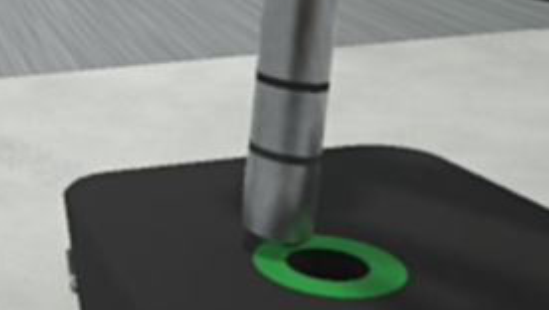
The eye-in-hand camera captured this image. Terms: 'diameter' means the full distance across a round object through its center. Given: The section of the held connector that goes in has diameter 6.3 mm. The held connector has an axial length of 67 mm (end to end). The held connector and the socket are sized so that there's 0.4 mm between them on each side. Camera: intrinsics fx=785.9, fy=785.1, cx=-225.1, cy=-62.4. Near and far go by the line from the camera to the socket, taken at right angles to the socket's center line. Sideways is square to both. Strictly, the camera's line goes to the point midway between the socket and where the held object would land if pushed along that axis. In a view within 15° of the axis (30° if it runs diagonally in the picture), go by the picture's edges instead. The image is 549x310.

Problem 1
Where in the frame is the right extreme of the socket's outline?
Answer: (370, 268)

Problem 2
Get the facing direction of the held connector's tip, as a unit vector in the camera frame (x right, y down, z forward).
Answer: [-0.03, 0.99, 0.11]

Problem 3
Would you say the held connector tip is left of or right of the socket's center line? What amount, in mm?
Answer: left, 4.2 mm

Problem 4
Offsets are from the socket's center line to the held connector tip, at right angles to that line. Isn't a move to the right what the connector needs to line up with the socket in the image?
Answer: Yes

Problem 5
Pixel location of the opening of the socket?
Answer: (326, 264)

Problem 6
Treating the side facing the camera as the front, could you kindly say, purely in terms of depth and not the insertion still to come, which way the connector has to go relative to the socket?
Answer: Toward the front

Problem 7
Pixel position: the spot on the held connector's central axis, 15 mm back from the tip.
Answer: (289, 97)

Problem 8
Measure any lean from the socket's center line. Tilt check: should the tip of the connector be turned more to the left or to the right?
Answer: right

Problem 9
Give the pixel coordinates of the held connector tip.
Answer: (274, 236)

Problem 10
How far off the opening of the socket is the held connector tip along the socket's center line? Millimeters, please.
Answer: 1.7 mm

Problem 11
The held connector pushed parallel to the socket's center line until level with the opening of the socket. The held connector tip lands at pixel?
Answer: (277, 253)
